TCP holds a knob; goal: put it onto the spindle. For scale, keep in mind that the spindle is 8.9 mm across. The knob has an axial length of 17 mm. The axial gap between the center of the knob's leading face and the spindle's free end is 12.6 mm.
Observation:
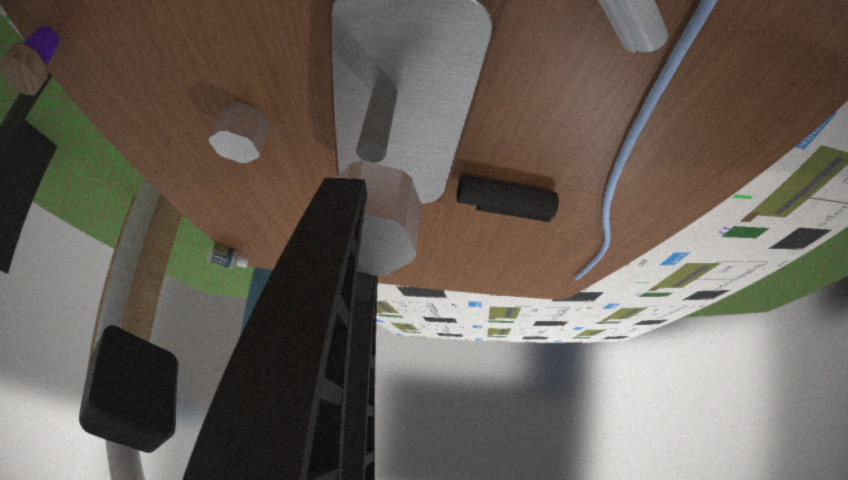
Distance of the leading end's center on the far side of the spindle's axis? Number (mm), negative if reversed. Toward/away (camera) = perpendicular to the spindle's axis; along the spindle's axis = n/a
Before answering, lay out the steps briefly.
Leading end at (374, 196), spindle at (370, 154)
Gap along the axis ≈ 12.6 mm
Pushed straight on, it lands at (381, 162)
Its miss has a component of 5.5 px to the far side
Scale that way ≈ 2.26 px/mm
Offset = 5.5 / 2.26 = 2.4 mm
So: 2.4
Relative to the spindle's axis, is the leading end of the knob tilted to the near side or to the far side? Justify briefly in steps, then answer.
Leading end at (374, 196)
10 mm back along its center line: (368, 223)
If it were straight, that would be at (369, 227)
The difference has a component of 2.8 px to the near side
At about 2.0 px/mm, that's 2.8 / 2.0 = 1.4 mm
Its rear end leans asin(1.4 / 10) = 8° that way, so its leading end points to the far side
So: Far side
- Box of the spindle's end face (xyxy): [358, 146, 382, 163]
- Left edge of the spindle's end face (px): (358, 152)
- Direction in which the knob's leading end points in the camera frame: [0.07, -0.78, 0.62]
